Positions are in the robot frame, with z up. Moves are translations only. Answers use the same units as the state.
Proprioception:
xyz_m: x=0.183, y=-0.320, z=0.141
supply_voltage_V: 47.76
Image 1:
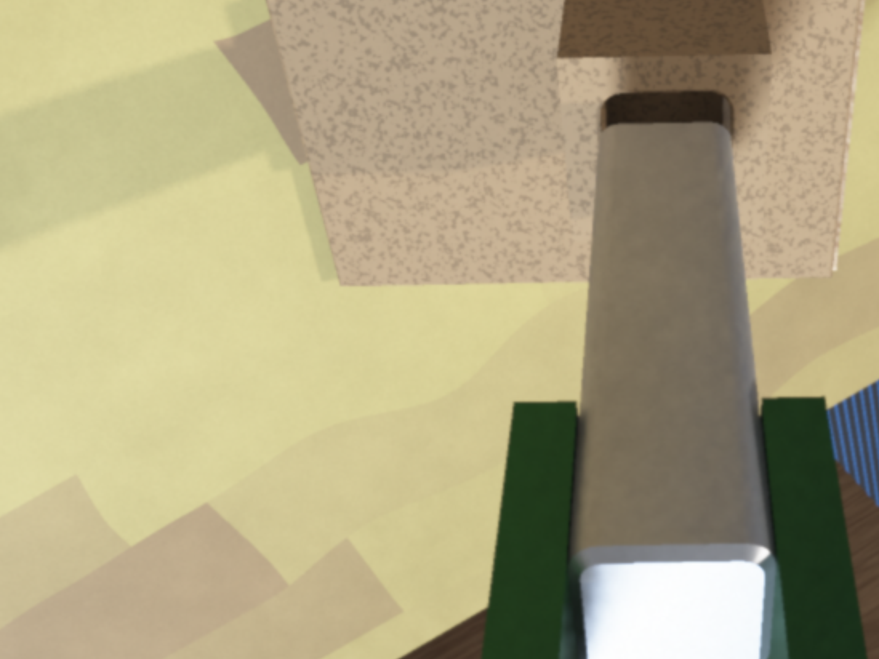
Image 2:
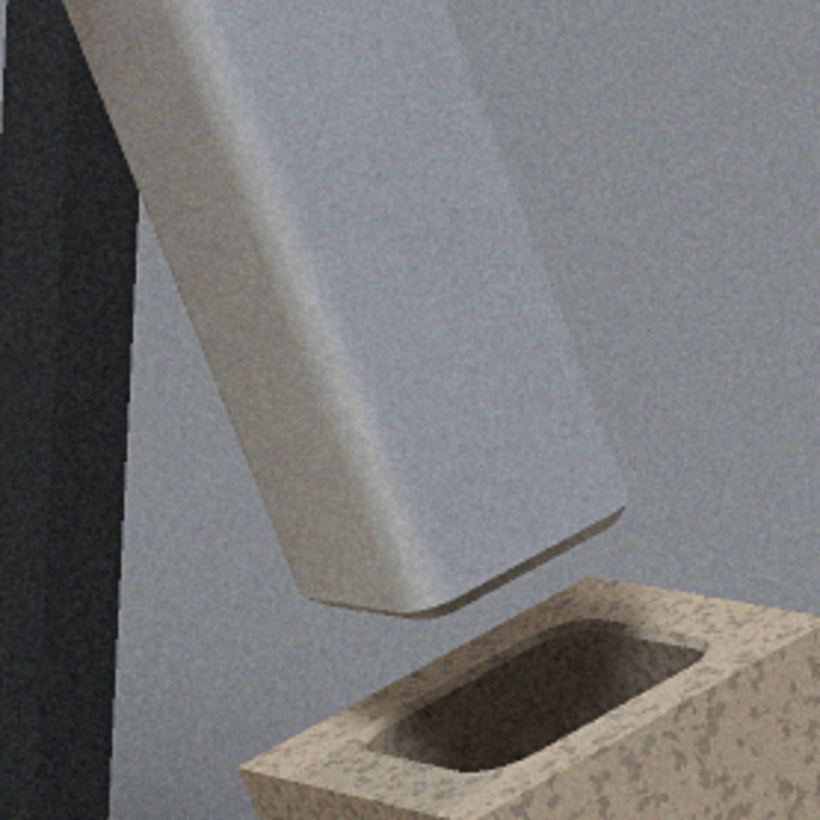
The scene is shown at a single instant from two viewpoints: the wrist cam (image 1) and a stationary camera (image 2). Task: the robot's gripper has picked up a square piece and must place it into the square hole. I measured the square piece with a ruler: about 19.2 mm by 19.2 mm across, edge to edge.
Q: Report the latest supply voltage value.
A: 47.76 V
